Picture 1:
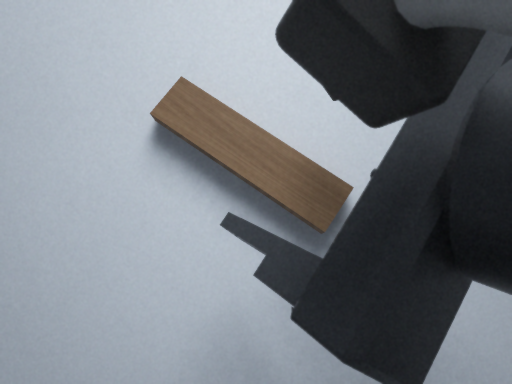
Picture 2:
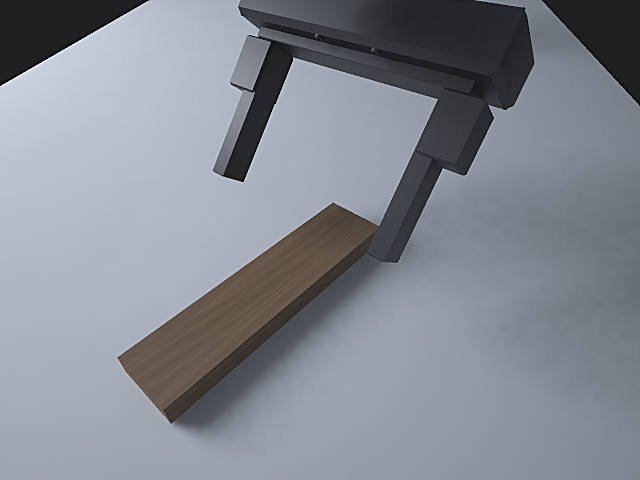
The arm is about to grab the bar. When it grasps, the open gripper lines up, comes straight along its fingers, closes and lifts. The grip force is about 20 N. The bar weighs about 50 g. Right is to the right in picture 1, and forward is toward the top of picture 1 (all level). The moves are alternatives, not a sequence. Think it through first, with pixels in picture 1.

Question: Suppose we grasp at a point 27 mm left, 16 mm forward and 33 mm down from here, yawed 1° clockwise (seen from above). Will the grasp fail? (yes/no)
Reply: Open fingertips: (203, 203) and (281, 96)
Their height above the table: 12 mm
Way in: clear.
The fingers overlap it by 9 mm from their tips.
Width at the pads: 39 mm
Once gripped, the pads press on it head-on.
Weight: about 50 g
Center of mass: (248, 152)
The pads can hold that.
Answer: no

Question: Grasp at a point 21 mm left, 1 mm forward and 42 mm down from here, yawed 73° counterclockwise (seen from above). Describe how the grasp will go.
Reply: Open fingertips: (210, 122) and (296, 220)
Their height above the table: 3 mm
Way in: a finger hits the bar at (318, 202).
Answer: A finger hits the bar on the way in.

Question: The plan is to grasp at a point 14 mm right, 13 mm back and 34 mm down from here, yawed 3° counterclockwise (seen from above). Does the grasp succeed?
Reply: Open fingertips: (264, 245) and (332, 128)
Their height above the table: 11 mm
Way in: clear.
The fingers overlap it by 10 mm from their tips.
Width at the pads: 40 mm
Once gripped, the pads press on it about 5° from head-on.
Weight: about 50 g
Center of mass: (248, 152)
The pads can hold that.
Answer: Yes

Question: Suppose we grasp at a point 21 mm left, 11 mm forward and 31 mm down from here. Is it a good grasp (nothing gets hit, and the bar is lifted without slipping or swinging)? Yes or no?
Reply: Open fingertips: (212, 210) and (289, 100)
Their height above the table: 14 mm
Way in: clear.
The fingers overlap it by 7 mm from their tips.
Width at the pads: 39 mm
Once gripped, the pads press on it head-on.
Weight: about 50 g
Center of mass: (248, 152)
The pads can hold that.
Answer: Yes

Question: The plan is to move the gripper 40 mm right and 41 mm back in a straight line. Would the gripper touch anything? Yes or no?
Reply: Path of the gripper's tip: (284, 152) to (351, 216)
Height above the table: 45 mm to 45 mm
Nothing is in the way.
Answer: No

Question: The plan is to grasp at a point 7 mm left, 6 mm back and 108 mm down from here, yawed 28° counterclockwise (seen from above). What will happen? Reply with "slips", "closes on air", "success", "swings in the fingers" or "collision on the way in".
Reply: Open fingertips: (262, 249) and (272, 147)
Their height above the table: -63 mm
Way in: a finger hits the table at (353, 125).
Answer: collision on the way in

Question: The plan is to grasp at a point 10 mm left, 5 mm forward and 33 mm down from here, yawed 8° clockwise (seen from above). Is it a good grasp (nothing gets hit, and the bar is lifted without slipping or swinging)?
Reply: Open fingertips: (219, 213) and (309, 113)
Their height above the table: 12 mm
Way in: clear.
The fingers overlap it by 9 mm from their tips.
Width at the pads: 40 mm
Once gripped, the pads press on it about 10° from head-on.
Weight: about 50 g
Center of mass: (248, 152)
The pads can hold that.
Answer: Yes

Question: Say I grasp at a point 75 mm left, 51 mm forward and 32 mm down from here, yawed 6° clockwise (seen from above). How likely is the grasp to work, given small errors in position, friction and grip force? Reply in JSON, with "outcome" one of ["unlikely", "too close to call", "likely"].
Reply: Open fingertips: (137, 154) and (226, 60)
Their height above the table: 13 mm
Way in: clear.
The fingers overlap it by 8 mm from their tips.
Width at the pads: 40 mm
Once gripped, the pads press on it about 5° from head-on.
Weight: about 50 g
Center of mass: (248, 152)
The pads can hold that.
Answer: {"outcome": "likely"}
